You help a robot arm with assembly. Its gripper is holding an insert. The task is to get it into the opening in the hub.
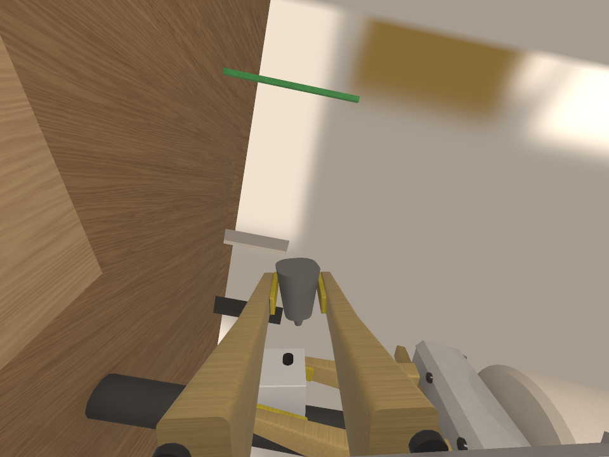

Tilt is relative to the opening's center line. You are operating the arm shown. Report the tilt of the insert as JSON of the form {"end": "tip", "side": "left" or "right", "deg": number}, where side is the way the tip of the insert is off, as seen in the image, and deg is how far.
{"end": "tip", "side": "right", "deg": 2}
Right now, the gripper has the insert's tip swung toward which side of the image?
Right
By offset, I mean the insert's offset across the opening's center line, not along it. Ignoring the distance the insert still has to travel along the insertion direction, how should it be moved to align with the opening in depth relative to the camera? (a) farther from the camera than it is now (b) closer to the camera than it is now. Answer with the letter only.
a
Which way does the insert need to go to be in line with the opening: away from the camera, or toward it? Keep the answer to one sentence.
It needs to go away from the camera.
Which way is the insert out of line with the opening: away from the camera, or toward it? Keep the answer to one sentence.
It is out of line toward the camera.
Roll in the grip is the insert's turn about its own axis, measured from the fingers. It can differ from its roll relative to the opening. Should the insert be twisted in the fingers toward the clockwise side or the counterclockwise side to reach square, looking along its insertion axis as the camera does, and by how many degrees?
the clockwise side, 11 degrees
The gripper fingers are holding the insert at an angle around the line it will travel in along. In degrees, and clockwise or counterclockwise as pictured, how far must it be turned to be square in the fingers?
11 degrees, clockwise
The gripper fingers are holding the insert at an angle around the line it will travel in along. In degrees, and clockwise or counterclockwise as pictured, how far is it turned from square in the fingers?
11 degrees, counterclockwise
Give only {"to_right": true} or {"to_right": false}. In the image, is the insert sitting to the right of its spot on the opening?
{"to_right": true}
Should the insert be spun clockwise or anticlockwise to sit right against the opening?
clockwise
